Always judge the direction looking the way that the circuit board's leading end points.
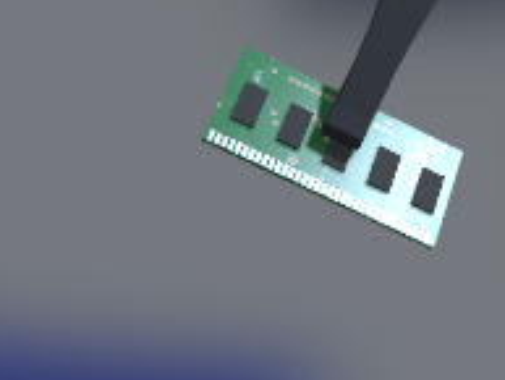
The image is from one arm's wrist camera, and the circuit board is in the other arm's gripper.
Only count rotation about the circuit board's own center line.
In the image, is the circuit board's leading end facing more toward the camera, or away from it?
Toward
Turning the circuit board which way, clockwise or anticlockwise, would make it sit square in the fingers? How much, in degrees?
Clockwise, 5.0 deg
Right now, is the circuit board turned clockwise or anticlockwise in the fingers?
Anticlockwise
